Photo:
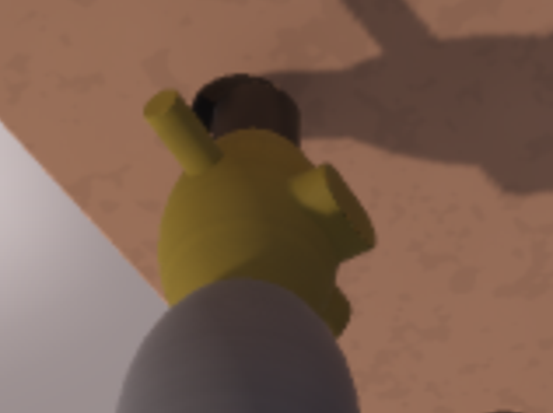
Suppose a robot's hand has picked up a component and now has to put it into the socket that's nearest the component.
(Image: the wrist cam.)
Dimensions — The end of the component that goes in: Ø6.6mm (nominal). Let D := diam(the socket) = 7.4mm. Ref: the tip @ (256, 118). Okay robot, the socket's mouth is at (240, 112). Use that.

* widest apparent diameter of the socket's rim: 99 px
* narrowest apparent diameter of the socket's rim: 76 px
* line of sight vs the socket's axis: 40°
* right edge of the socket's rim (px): (290, 112)
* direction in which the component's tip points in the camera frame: [0.05, -0.69, 0.72]
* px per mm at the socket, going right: 13.5
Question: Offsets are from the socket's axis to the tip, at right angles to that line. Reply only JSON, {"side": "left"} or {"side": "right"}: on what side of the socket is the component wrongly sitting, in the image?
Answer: {"side": "right"}
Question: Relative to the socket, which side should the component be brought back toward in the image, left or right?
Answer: Left
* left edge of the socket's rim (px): (190, 113)
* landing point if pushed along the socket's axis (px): (256, 104)
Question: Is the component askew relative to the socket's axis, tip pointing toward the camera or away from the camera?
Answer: away
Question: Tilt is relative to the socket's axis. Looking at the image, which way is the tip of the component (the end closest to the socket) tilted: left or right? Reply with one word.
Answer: right
